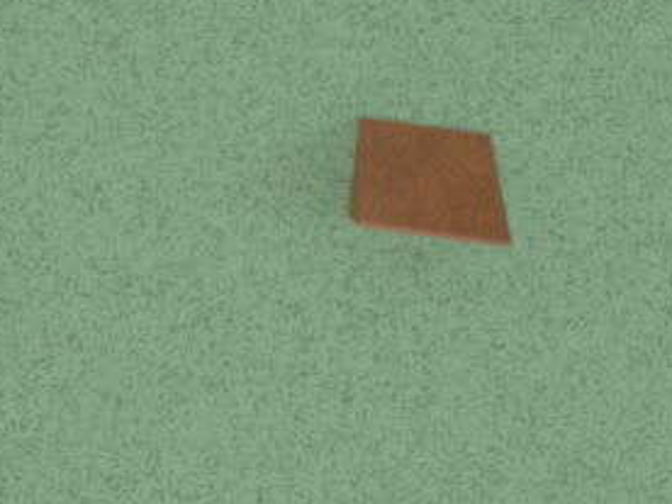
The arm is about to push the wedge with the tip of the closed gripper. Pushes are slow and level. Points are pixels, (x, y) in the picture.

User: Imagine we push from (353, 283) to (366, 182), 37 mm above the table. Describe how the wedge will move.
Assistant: It slides, and turns clockwise by about 40° (seen from above).
